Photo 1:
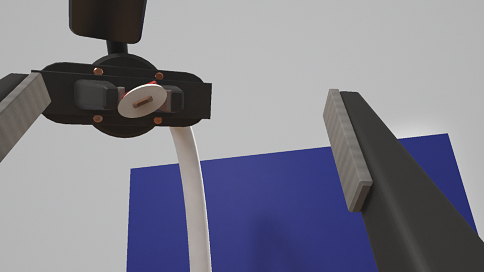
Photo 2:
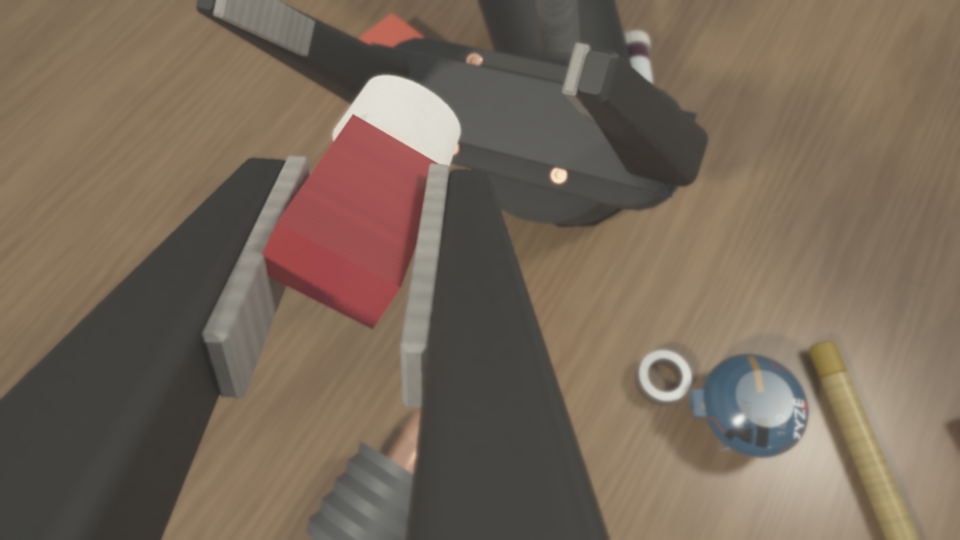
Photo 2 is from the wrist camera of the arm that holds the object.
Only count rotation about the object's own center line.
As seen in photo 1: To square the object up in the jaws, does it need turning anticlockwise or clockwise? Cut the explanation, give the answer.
Clockwise
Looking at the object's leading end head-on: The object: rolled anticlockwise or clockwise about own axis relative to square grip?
Anticlockwise
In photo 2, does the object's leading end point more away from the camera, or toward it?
Away
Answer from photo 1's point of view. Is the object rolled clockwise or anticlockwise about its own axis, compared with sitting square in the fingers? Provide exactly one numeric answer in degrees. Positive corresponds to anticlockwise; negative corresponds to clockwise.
28
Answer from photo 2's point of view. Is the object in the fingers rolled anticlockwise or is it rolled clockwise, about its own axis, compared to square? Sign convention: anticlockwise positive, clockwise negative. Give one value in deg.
-28
